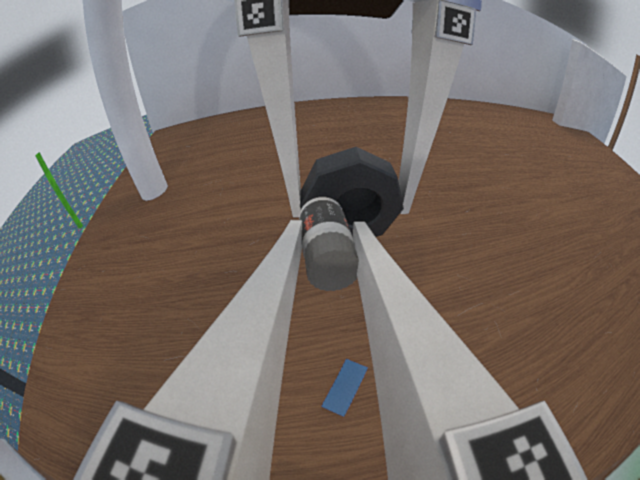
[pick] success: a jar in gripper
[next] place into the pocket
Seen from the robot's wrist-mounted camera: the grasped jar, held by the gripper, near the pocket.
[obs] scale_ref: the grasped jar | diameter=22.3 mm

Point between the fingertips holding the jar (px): (327,234)
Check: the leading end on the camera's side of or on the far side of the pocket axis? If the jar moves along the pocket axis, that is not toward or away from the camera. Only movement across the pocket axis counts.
Camera's side
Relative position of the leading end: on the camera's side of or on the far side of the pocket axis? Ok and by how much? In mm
Camera's side, 5.8 mm
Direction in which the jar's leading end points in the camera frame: [-0.12, -0.56, 0.82]
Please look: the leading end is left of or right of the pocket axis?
Left
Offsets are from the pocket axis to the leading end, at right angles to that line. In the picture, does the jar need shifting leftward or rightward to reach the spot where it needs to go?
It needs shifting rightward.
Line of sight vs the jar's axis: 31 degrees
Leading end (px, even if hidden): (320,215)
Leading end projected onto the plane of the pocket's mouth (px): (320,206)
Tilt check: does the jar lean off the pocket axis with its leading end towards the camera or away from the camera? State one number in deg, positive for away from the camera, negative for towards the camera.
8
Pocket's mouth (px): (358,209)
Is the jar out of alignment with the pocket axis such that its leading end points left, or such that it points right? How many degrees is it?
Left, 6 degrees
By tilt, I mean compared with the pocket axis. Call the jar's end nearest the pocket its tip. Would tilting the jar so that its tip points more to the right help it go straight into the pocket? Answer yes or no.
yes
